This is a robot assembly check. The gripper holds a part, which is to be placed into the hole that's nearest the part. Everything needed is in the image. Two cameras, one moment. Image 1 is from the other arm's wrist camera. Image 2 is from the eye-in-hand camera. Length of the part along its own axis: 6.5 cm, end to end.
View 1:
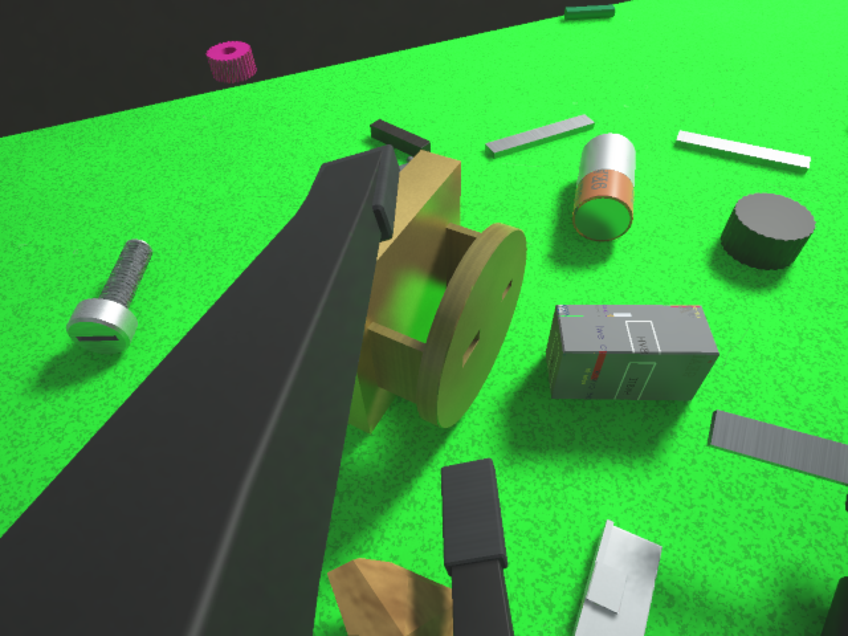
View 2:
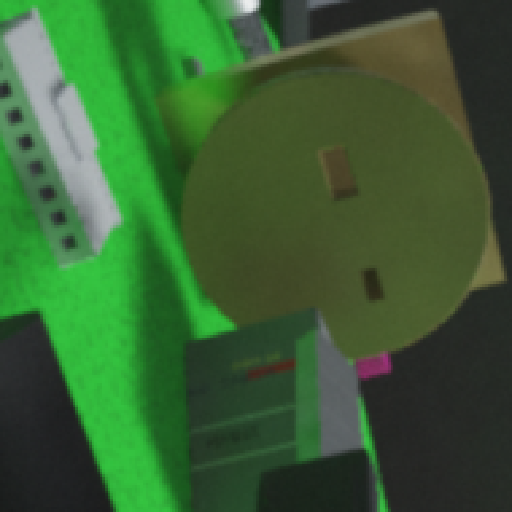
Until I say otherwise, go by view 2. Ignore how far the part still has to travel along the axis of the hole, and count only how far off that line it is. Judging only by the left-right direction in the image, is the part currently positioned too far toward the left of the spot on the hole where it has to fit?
Yes
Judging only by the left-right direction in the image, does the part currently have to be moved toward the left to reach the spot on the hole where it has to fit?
No
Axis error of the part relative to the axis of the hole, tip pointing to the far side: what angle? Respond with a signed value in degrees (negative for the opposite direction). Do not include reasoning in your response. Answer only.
-8
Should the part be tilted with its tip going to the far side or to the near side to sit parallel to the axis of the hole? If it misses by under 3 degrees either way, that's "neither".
Far side
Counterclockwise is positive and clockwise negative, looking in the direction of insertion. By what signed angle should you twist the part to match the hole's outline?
-22°
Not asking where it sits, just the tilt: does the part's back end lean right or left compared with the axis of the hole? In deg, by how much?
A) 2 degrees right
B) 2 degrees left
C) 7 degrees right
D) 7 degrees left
A
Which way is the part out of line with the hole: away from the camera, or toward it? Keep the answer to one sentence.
It is out of line away from the camera.
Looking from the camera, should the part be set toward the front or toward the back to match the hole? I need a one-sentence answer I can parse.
It should be set toward the front.
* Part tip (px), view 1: [711, 427]
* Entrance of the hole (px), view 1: [471, 347]
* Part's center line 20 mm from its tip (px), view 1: [790, 449]
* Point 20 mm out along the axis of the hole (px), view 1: [532, 372]
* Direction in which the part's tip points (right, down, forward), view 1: [-0.94, -0.25, 0.25]
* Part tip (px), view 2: [326, 355]
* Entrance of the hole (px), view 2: [338, 173]
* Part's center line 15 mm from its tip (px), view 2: [330, 414]
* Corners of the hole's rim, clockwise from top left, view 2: [319, 152], [343, 145], [358, 194], [334, 200]
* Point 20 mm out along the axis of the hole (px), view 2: [338, 200]
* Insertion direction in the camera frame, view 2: [0.00, -0.56, 0.83]
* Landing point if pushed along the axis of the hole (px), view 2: [330, 213]
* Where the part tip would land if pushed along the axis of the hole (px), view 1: [482, 337]
